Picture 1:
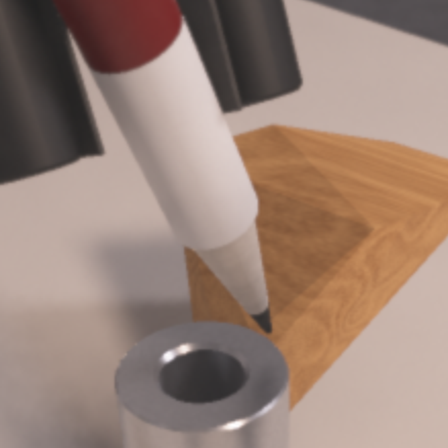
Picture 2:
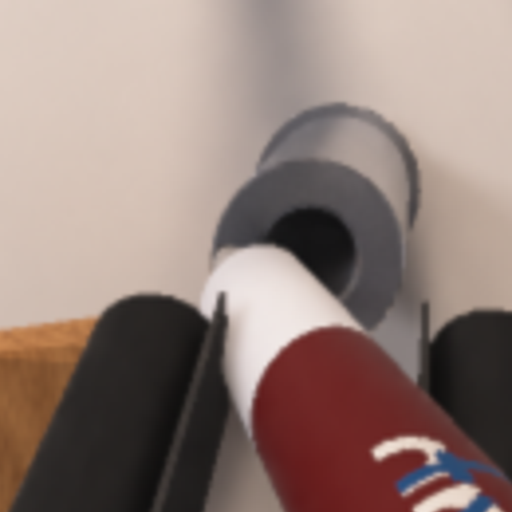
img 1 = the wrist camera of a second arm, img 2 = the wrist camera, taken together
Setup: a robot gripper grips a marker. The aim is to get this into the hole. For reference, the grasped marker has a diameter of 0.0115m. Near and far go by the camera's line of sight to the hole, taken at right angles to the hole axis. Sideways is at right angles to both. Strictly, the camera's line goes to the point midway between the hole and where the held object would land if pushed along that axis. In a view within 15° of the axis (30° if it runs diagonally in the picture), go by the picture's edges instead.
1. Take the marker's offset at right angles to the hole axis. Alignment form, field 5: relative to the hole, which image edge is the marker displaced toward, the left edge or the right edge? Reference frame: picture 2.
Left edge
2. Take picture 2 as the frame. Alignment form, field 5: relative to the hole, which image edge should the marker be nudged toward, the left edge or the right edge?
Right edge
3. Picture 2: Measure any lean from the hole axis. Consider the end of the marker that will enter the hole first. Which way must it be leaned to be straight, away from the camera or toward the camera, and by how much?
Toward the camera, 12°
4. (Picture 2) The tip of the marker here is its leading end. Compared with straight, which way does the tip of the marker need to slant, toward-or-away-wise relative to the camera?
Toward the camera
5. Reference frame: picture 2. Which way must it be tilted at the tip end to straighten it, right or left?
right
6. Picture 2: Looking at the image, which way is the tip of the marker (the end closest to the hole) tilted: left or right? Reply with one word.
left
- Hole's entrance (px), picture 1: [201, 371]
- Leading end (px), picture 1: [268, 331]
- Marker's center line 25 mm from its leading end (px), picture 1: [212, 209]
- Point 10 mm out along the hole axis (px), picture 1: [197, 314]
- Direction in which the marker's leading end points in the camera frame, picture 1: [0.31, 0.54, 0.78]
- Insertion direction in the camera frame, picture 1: [0.04, 0.74, 0.67]
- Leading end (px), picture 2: [220, 249]
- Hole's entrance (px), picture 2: [307, 258]
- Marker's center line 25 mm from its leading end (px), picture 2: [259, 307]
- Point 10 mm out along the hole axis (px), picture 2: [297, 282]
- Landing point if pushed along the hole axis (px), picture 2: [225, 242]
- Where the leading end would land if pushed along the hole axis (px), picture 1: [269, 350]
